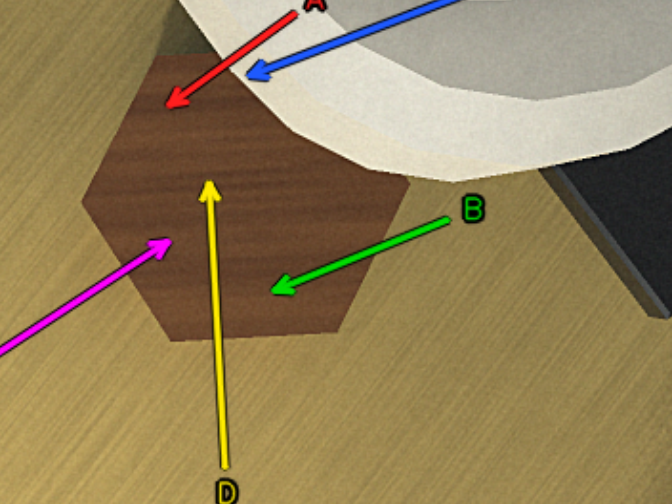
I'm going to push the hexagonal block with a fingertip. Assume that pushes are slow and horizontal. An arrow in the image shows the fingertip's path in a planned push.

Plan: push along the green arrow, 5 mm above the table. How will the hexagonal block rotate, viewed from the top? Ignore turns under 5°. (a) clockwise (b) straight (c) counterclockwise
a

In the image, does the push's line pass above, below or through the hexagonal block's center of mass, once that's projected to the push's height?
Below it

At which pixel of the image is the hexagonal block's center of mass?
(240, 197)

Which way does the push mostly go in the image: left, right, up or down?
left

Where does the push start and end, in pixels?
From (447, 220) to (275, 290)
